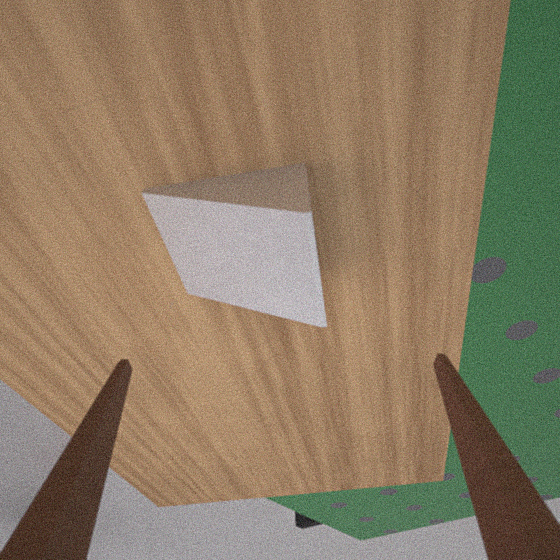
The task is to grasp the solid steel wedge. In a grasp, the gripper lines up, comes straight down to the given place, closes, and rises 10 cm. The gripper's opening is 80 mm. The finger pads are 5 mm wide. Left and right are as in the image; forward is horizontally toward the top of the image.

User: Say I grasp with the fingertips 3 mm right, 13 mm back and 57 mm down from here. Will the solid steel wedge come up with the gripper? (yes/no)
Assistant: no
